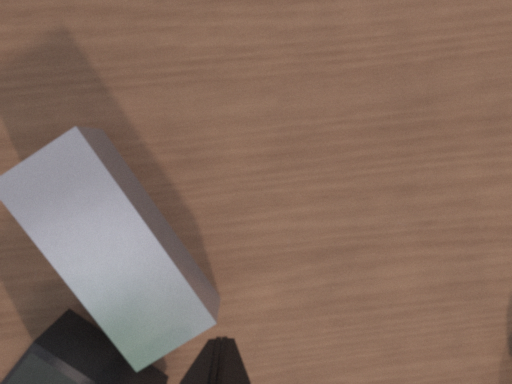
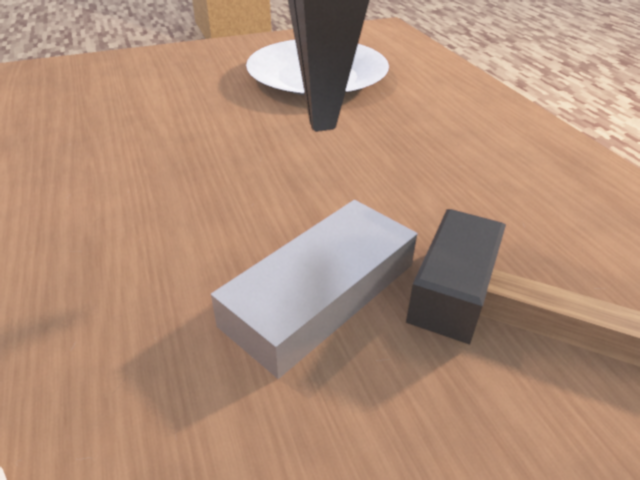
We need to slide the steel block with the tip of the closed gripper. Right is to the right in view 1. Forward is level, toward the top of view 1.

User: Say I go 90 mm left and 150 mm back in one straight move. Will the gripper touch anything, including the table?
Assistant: No
